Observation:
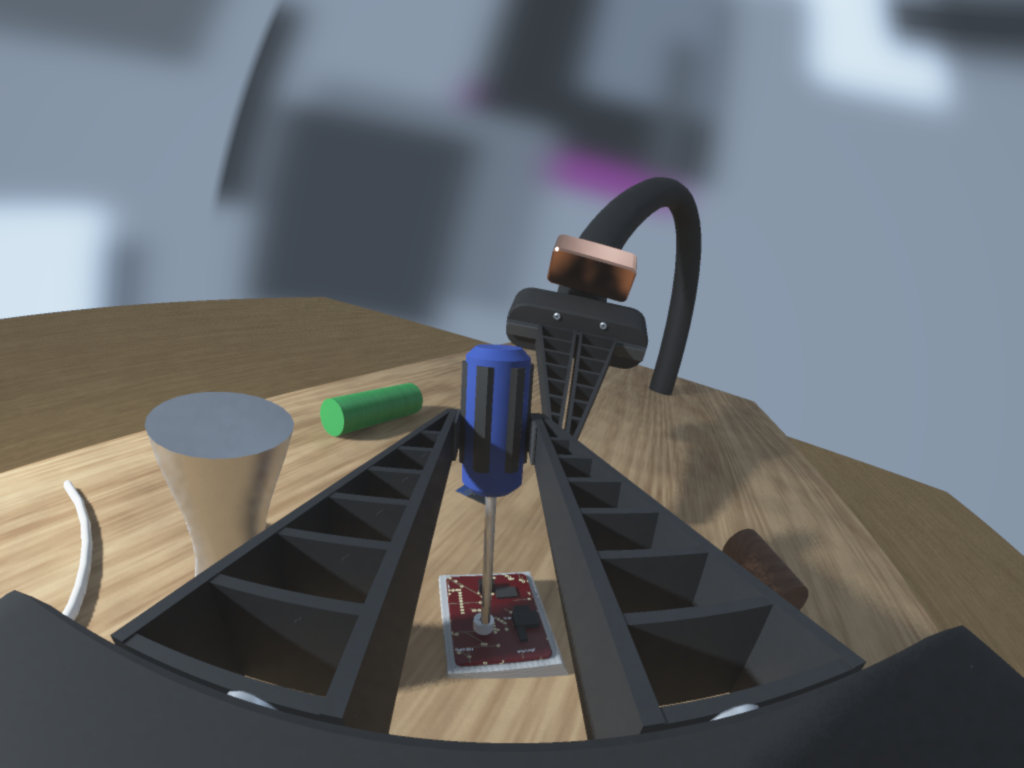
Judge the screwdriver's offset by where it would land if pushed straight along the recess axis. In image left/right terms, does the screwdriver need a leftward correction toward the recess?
Yes
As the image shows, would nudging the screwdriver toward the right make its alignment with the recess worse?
Yes
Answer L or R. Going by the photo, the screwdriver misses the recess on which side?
R
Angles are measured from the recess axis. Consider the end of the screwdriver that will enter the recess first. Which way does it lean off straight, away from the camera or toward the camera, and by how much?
Toward the camera, 5°
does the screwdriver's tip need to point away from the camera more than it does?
yes
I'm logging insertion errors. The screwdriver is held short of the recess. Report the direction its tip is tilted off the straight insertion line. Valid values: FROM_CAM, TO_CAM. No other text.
TO_CAM
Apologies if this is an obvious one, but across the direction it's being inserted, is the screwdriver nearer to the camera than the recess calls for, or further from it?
nearer
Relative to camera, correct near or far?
Far
